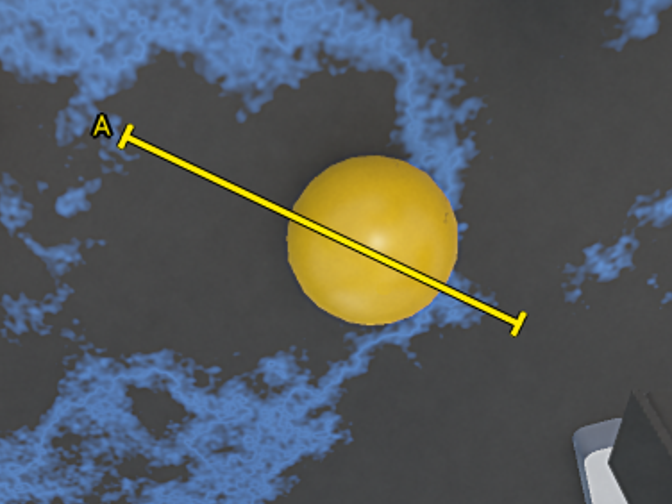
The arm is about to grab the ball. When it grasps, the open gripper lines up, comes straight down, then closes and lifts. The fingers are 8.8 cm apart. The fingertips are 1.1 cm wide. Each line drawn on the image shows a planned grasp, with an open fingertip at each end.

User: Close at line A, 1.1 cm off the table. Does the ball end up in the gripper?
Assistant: Yes.
